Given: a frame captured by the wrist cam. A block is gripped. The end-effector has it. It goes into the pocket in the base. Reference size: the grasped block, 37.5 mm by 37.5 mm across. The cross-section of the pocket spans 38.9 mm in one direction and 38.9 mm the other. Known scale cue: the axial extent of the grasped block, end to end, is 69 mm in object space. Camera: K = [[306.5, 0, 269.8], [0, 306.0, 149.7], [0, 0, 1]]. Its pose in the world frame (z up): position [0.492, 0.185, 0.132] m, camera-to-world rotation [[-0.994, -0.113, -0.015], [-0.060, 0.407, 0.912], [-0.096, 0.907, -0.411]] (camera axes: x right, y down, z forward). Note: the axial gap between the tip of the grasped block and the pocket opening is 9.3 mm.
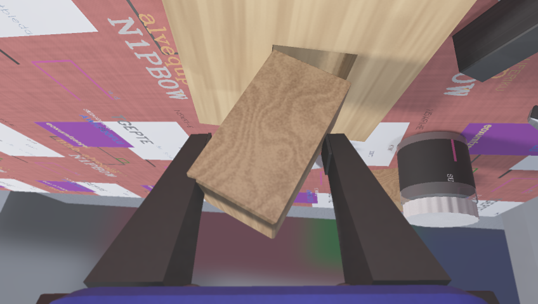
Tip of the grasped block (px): (307, 89)
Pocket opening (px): (307, 76)
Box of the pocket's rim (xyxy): [267, 44, 357, 101]
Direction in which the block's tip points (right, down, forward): [0.48, -0.80, 0.36]
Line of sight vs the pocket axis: 51.8 degrees
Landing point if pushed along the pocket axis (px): (308, 74)
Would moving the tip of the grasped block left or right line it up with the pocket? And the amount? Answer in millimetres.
Left, 0.2 mm
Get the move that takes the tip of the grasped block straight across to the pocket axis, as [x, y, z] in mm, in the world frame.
[0.0, 1.7, 0.0]
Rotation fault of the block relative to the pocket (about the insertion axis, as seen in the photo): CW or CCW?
CCW
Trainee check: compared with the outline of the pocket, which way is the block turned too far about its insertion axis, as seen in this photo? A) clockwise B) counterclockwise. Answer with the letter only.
B
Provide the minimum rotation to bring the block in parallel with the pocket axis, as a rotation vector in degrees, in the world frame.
[2, -23, 0]
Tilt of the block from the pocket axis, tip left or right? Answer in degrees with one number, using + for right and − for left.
23.4
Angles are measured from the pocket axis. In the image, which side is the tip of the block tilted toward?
Right
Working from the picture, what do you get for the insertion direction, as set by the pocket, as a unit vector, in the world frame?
[0.00, 0.00, -1.00]
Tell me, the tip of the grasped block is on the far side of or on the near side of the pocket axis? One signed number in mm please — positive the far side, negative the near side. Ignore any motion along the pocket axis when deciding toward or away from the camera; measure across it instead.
-1.7
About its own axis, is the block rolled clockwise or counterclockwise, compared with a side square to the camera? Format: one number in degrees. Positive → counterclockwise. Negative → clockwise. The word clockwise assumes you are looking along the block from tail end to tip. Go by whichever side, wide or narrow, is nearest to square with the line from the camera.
11.8
